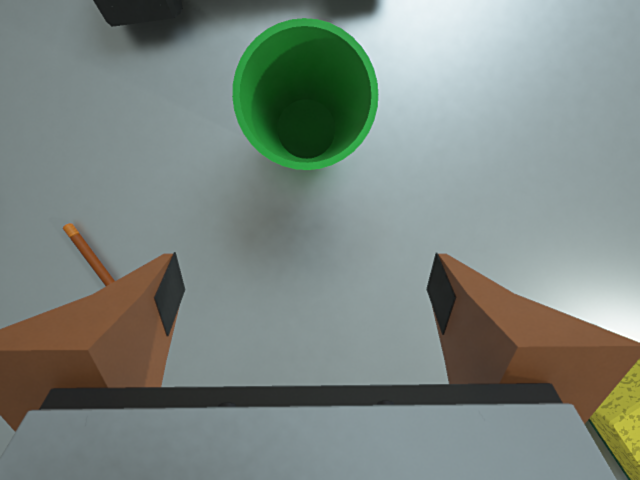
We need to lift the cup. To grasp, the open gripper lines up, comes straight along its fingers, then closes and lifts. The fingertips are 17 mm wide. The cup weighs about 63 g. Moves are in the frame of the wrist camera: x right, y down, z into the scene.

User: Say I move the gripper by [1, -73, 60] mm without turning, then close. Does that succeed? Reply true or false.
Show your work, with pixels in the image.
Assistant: Open fingertips: [226, 116] and [398, 118]
Their height above the table: 93 mm
Way in: clear.
The fingers overlap it by 14 mm from their tips.
Width at the pads: 68 mm
Once gripped, the pads press on it about 10° from head-on.
Weight: about 63 g
Center of mass: [306, 117]
The pads can hold that.
Answer: true

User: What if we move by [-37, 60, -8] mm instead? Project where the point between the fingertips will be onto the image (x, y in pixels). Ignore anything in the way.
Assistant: [194, 456]

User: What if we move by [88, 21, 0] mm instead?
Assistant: [558, 331]

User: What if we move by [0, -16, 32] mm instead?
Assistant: [309, 227]

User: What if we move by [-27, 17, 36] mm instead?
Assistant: [249, 302]
